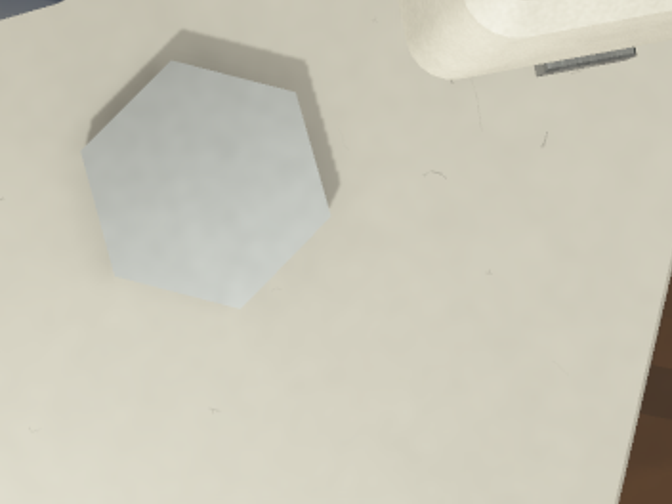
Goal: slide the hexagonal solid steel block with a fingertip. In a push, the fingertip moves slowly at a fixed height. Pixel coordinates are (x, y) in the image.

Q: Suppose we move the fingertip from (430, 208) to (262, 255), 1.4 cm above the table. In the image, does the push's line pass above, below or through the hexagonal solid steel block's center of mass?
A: Below it

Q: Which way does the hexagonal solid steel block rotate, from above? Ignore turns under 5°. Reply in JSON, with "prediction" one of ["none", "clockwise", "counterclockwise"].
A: {"prediction": "clockwise"}
